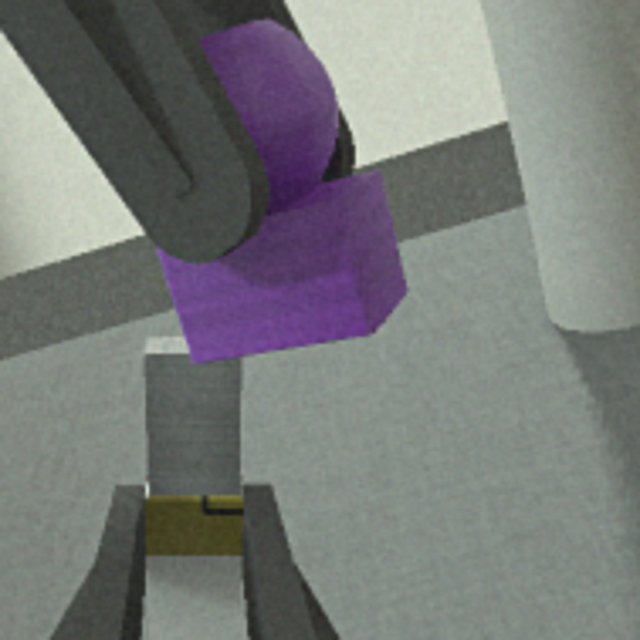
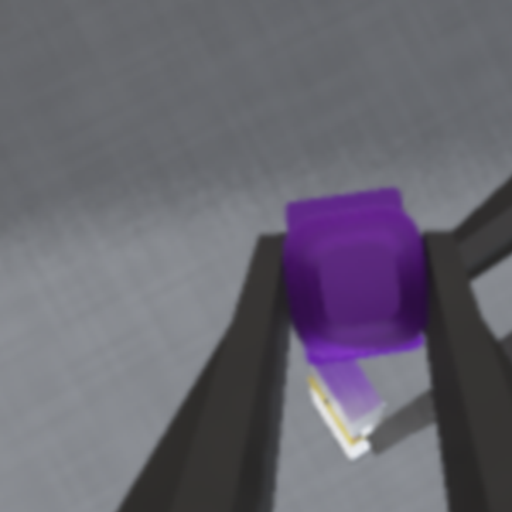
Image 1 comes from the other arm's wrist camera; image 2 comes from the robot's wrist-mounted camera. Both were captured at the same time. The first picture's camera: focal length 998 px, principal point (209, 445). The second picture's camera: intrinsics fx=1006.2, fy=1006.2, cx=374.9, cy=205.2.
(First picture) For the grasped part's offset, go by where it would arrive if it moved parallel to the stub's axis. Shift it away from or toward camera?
Away
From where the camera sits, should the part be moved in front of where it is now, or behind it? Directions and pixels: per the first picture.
behind
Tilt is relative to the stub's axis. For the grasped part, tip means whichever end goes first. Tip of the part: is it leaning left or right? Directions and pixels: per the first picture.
Right.
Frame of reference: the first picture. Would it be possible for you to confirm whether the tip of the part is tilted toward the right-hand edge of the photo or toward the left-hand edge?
It is tilted toward the right-hand edge.
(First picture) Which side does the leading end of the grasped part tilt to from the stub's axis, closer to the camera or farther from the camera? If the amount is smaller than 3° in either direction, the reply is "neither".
closer
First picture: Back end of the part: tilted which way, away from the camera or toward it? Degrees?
Away from the camera, 7°
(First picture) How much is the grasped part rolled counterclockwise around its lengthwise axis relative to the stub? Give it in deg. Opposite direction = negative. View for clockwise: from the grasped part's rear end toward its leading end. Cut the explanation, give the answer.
-24
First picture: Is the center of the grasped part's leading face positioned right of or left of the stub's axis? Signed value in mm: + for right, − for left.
14
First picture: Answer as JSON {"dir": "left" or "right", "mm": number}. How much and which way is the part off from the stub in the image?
{"dir": "right", "mm": 14}
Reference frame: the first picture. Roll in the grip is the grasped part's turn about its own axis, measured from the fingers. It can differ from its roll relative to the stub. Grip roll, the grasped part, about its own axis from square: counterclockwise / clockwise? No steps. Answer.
counterclockwise
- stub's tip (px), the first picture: (192, 345)
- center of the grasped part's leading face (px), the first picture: (301, 328)
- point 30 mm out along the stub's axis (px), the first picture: (191, 125)
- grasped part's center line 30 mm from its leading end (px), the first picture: (237, 92)
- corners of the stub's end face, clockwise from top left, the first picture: (145, 337), (239, 337), (241, 354), (144, 354)
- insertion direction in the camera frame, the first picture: [0.00, 0.89, 0.46]
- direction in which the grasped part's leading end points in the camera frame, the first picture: [0.28, 0.90, 0.32]
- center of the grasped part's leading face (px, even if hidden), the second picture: (350, 270)
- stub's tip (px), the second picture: (345, 379)
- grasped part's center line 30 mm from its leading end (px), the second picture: (357, 281)
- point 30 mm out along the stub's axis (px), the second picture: (343, 345)
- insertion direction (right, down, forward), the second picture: [-0.02, 0.32, 0.95]
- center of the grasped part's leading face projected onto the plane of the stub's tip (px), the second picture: (350, 279)
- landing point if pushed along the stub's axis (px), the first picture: (299, 373)
